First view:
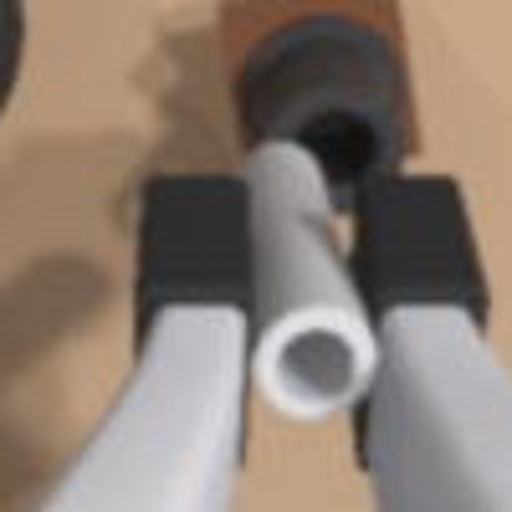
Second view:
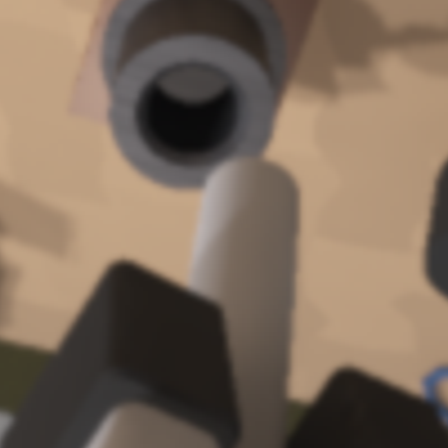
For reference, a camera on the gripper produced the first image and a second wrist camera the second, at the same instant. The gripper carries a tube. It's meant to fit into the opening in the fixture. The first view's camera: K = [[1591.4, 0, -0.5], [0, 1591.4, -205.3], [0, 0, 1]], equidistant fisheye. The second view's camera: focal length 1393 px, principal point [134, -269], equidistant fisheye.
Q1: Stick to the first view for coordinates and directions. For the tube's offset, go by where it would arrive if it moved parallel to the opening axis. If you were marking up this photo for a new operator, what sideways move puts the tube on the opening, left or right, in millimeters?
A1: Right, 6.6 mm
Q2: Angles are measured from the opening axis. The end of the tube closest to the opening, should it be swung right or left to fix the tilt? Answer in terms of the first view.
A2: It should be swung right.
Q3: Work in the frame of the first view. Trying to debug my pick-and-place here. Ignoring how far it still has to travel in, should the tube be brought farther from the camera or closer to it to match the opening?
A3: Farther
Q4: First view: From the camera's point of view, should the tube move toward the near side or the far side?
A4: Toward the far side.
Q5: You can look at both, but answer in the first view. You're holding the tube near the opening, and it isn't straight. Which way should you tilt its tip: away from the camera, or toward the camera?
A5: toward
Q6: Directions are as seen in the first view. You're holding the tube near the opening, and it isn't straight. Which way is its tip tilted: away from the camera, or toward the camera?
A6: away
